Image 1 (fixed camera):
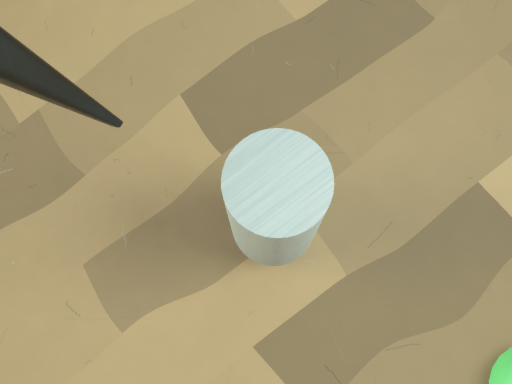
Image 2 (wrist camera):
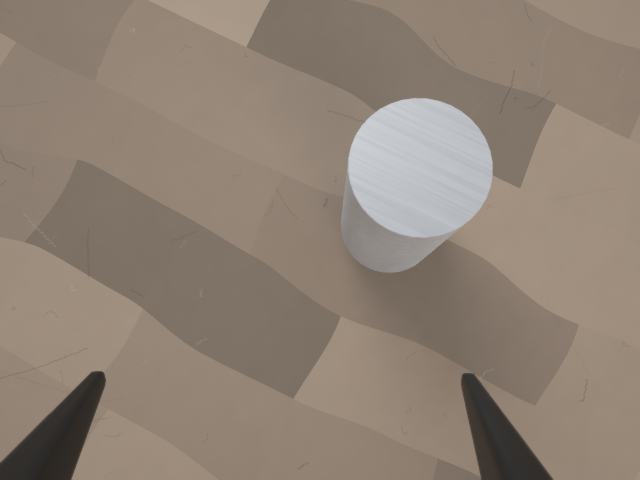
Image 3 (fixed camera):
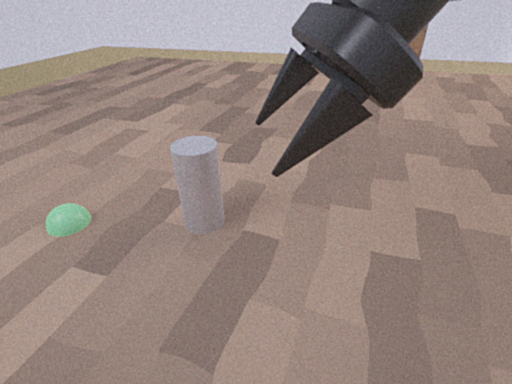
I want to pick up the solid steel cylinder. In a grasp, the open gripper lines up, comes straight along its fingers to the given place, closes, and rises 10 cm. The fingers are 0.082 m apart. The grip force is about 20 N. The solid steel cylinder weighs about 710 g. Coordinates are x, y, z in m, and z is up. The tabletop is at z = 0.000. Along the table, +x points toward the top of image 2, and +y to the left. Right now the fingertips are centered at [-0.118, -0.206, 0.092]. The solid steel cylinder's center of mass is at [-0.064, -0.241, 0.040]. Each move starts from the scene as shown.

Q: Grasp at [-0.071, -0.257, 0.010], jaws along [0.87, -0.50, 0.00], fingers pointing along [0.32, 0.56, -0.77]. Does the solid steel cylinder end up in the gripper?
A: No.

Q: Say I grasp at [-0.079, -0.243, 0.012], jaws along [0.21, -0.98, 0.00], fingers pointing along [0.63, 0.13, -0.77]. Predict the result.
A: It slips out as the fingers close.

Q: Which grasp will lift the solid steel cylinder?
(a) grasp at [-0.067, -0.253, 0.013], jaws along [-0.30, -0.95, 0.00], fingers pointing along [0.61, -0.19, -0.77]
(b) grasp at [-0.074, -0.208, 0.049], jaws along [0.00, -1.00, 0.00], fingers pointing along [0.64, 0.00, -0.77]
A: (a)

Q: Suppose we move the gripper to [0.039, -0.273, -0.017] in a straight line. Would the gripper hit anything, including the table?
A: Yes.

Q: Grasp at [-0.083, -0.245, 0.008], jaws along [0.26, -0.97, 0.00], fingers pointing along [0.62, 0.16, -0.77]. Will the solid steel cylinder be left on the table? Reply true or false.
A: true

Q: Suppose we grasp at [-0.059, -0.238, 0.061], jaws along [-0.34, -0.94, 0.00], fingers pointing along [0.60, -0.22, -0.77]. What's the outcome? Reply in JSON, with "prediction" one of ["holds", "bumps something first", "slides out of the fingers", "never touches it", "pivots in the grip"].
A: {"prediction": "holds"}
